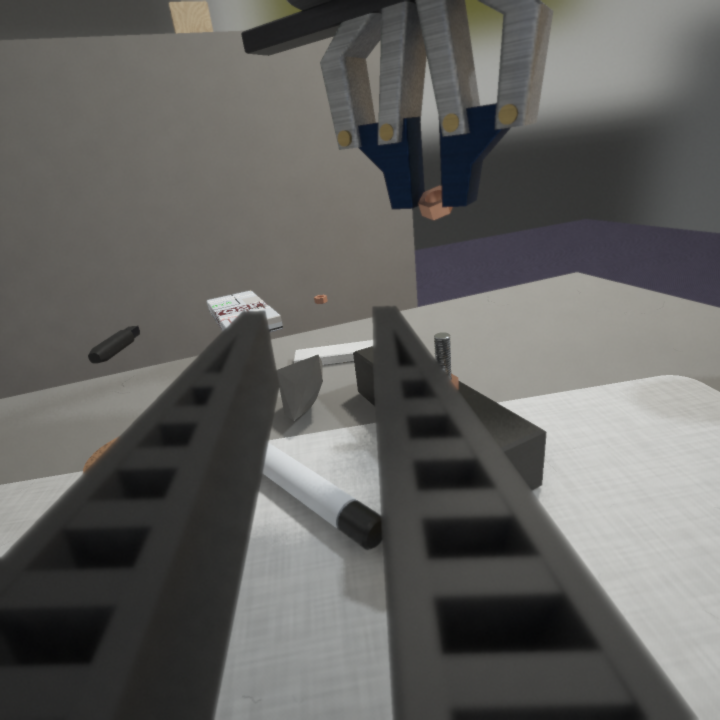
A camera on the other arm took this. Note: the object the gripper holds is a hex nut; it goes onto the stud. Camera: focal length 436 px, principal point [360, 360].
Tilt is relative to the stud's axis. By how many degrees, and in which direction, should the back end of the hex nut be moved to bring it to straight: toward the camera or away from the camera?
27°, away from the camera

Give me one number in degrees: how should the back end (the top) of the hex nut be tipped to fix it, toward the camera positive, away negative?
-27°

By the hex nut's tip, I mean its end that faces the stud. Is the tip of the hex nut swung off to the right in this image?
Yes.

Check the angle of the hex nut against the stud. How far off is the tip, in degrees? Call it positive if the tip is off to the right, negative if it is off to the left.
+13°

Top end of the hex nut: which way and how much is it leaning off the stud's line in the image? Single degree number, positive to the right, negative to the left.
-13°

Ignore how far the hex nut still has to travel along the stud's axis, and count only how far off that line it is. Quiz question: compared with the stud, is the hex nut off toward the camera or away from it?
Away from it

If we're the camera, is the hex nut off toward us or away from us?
away from us
